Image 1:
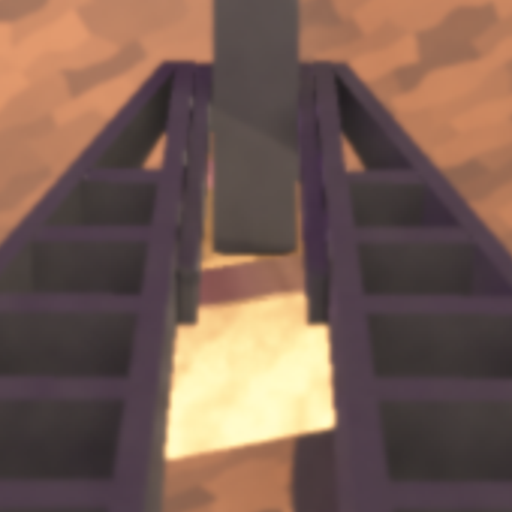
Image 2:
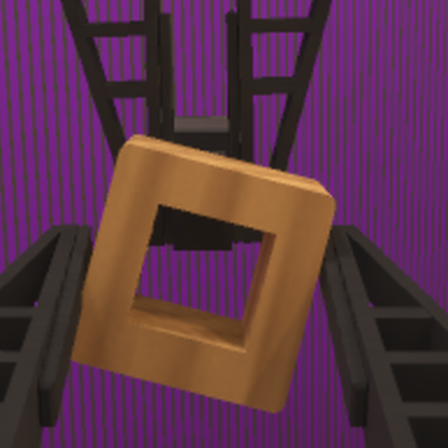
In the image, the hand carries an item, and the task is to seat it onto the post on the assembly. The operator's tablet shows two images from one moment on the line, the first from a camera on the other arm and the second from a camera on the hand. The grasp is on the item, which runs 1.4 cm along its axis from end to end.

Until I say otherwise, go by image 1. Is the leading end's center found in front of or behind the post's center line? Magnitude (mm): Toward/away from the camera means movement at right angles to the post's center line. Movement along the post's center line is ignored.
behind, 3.9 mm
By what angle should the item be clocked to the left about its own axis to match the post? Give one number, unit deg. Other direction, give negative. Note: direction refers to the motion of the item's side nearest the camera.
14.3
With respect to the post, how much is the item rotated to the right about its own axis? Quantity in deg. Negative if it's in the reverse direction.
14.3
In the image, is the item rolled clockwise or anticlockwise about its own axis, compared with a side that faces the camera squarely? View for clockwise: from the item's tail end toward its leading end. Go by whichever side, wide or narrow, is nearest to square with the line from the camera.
clockwise
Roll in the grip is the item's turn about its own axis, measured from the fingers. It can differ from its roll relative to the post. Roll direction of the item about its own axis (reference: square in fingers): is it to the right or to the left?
right
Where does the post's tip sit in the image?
[253, 240]
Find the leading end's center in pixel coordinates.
[251, 219]
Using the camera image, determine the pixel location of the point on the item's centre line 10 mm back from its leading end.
[251, 315]
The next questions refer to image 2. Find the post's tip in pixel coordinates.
[202, 222]
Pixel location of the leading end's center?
[202, 254]
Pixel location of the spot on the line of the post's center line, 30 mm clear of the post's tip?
[202, 275]
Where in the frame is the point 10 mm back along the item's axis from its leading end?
[202, 271]
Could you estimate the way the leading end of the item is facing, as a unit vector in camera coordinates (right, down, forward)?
[-0.01, 0.01, 1.00]
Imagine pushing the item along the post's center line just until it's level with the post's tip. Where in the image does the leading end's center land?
[202, 253]
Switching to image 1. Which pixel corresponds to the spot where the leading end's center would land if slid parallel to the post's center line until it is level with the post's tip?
[251, 218]
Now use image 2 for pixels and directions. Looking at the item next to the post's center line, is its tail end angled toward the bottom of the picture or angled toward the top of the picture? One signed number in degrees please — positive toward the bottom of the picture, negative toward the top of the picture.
0.0
